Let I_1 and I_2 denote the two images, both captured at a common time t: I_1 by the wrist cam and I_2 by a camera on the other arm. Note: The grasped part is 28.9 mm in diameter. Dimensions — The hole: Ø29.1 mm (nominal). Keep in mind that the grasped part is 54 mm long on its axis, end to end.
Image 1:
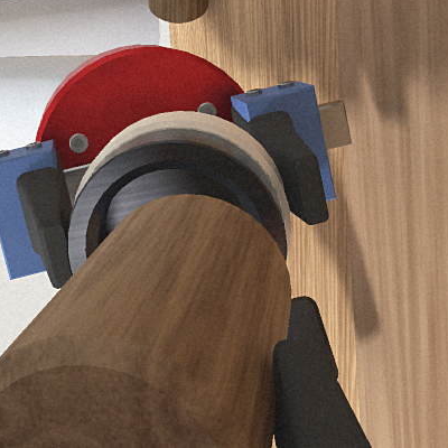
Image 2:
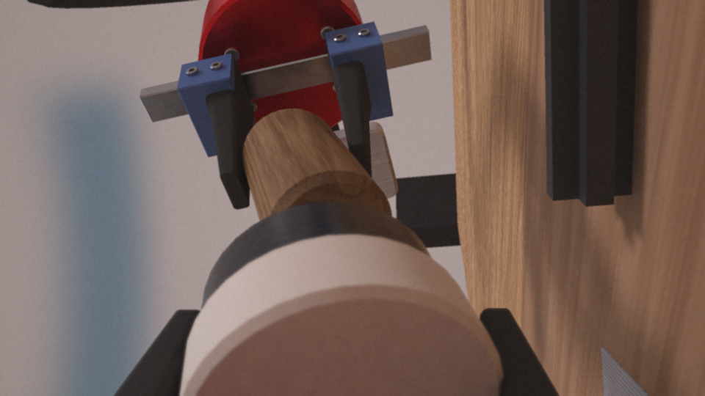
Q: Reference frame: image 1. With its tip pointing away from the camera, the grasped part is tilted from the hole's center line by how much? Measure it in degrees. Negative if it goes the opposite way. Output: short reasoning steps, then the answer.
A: If it were straight, the grasped part would be seen about 20° from end-on
It's seen about 22° from end-on
Its tail end leans 22 - 20 = 2° farther from the camera, so its tip points closer to the camera
Answer: -2
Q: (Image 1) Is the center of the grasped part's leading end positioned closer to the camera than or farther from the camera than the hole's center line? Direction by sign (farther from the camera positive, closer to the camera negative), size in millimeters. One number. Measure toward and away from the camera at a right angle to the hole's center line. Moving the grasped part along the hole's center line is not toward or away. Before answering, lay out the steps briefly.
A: Image 1: tip at [194, 284], hole at [174, 249]
Image 2: tip at [333, 234], hole at [323, 305]
Let g be the gap along the axis, d the offset away from image 1's camera, and s the offset to the right in image 1
s ≈ 4.2 mm
In image 1 it looks 4.4 mm out along the axis: 0.32 g + 0.95 d - 0.04 s = 4.4
In image 2 it looks 14.4 mm out along the axis: 0.61 g + 0.76 d + 0.23 s = 14.4
Solving: g = 27.6 mm, d = -4.5 mm
Answer: -4.5
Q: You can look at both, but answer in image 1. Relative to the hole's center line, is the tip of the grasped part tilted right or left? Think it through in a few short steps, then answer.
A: Tip at [194, 284]
30 mm back along its center line: [152, 375]
If it were straight, that would be at [180, 376]
The difference has a component of 27.8 px left
At about 8.78 px/mm, that's 27.8 / 8.78 = 3.2 mm
Its tail end leans asin(3.2 / 30) = 6° that way, so its tip points right
Answer: right
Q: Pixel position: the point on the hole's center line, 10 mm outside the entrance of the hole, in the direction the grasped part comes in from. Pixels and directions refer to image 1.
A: [170, 267]
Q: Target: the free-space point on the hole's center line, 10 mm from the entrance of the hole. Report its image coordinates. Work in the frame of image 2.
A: [316, 273]
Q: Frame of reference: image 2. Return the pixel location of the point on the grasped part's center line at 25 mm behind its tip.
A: [309, 190]
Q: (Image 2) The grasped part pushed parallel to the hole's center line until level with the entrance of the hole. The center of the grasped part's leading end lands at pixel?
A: [355, 311]
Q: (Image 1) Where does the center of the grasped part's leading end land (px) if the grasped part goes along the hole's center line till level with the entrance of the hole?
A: [202, 232]
